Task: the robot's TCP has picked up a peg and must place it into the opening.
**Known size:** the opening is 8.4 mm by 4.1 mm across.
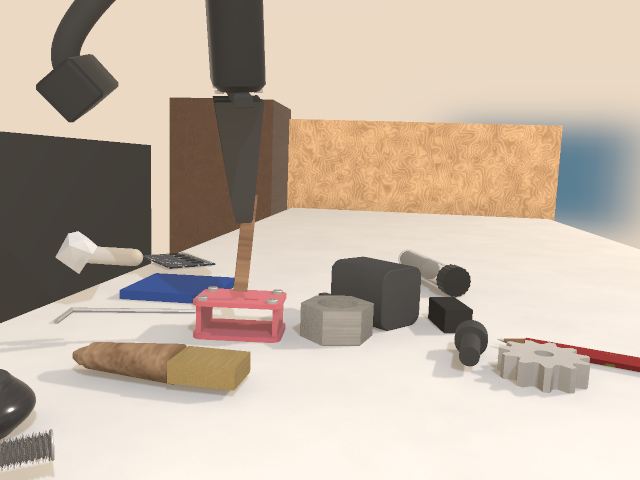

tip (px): [240, 291]
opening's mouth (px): [250, 299]
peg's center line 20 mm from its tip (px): [243, 257]
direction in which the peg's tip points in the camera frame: [-0.11, 0.99, 0.04]
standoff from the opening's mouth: 4.6 mm
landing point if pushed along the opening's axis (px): [240, 298]
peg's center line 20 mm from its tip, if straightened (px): [240, 257]
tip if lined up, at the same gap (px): [250, 291]
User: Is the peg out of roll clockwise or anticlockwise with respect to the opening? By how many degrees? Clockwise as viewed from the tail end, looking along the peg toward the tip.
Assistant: Hard to tell from this view: probably between 6° anticlockwise and 41° anticlockwise. A closer look or another angle would help.
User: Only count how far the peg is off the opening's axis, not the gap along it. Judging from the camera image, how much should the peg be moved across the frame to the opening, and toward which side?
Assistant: 6.3 mm toward the right
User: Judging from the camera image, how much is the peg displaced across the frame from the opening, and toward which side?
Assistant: 6.3 mm toward the left
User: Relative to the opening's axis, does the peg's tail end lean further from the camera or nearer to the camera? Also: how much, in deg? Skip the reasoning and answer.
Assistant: 5° further
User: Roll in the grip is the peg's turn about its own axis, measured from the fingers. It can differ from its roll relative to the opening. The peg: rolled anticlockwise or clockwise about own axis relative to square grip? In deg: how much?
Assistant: Unclear from this view: probably between 26° clockwise and 9° anticlockwise. A closer look or another angle would help.
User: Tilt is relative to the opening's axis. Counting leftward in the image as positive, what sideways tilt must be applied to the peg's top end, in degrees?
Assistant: 5°
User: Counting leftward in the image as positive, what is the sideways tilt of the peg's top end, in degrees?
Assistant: -5°
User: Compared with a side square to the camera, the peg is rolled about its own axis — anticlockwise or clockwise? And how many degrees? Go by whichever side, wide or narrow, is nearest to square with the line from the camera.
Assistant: Unclear from this view: probably between 1° anticlockwise and 36° anticlockwise. A closer look or another angle would help.
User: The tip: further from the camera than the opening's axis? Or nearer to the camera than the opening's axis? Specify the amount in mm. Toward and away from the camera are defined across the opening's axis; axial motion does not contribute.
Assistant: Can't tell exactly from this view: probably between 4.0 mm nearer and 7.0 mm further. A closer look or another angle would help.
